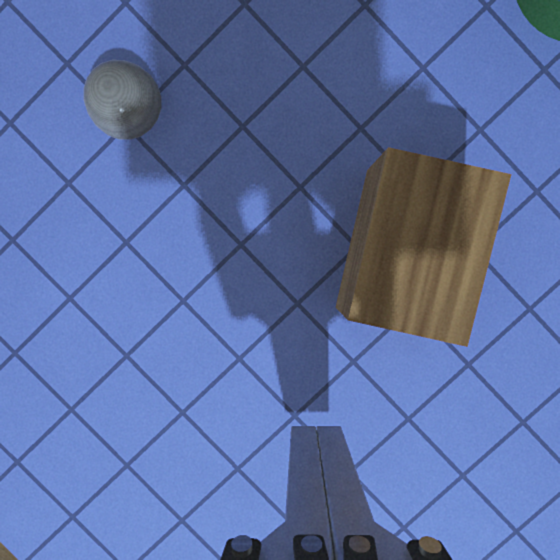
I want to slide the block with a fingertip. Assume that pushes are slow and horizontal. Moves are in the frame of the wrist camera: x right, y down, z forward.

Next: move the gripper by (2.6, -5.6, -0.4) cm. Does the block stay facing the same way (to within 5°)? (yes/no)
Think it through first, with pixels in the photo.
The push goes from (316, 456) to (391, 300).
In the photo, it goes mostly up.
The center of mass is at (412, 249). Projected to the push's height, it's at (418, 249).
The push's line passes through the center of mass.
Pushing up, through the center of mass, slides it with almost no turn.
Answer: yes

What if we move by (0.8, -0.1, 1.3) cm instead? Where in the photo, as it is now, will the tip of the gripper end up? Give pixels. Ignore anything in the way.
(333, 439)

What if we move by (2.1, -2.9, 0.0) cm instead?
(373, 376)
